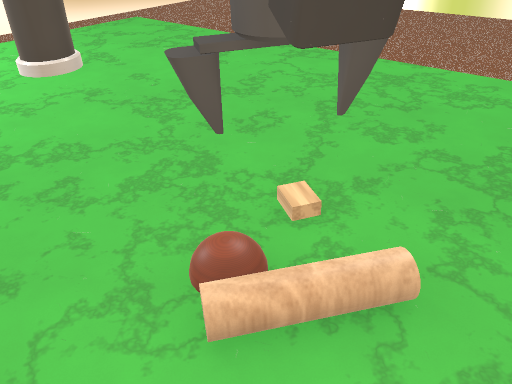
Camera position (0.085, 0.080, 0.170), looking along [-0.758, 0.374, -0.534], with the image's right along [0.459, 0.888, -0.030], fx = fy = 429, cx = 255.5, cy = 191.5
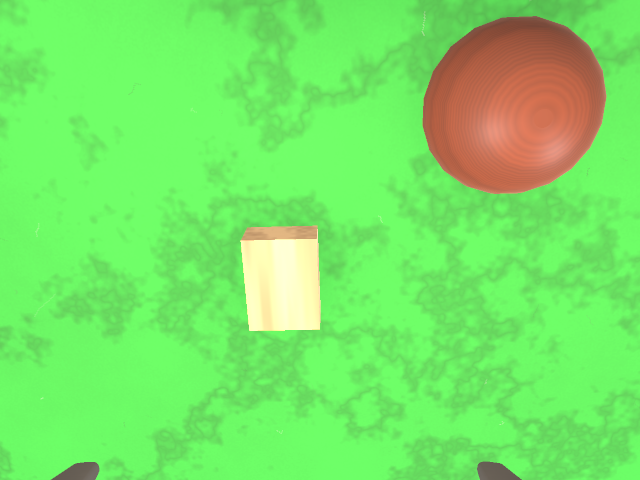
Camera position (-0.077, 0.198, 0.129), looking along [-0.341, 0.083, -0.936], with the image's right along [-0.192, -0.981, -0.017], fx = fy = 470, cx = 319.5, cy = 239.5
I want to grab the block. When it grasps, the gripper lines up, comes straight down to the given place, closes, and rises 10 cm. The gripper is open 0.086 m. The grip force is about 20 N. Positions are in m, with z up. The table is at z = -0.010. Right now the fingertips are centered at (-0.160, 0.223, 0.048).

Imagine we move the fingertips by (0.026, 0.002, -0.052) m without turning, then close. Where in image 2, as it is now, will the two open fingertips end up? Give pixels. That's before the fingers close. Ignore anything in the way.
(140, 272) and (415, 270)

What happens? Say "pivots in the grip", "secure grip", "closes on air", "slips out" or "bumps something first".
secure grip

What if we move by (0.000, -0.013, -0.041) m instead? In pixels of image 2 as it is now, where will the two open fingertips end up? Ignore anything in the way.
(198, 354) and (478, 352)
